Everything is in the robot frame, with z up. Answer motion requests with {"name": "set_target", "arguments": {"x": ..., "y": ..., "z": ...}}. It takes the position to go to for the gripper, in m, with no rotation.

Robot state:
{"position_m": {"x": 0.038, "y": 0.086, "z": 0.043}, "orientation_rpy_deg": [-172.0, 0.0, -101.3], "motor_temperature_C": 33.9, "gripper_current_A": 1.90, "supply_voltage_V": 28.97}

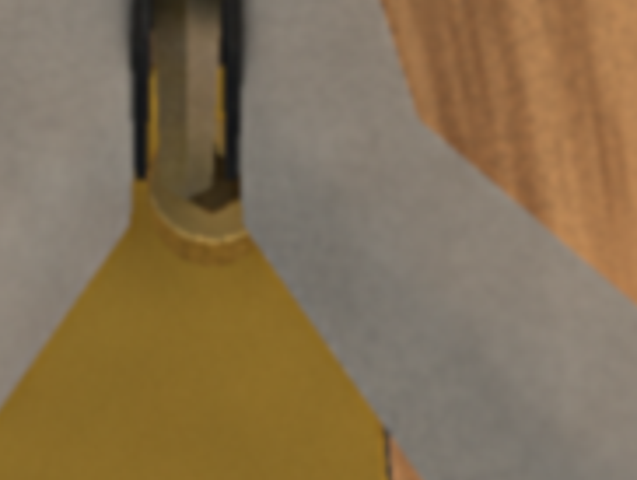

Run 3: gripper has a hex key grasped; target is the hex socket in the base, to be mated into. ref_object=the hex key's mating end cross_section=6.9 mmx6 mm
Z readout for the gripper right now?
0.043

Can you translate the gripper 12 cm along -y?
{"name": "set_target", "arguments": {"x": 0.038, "y": -0.034, "z": 0.043}}
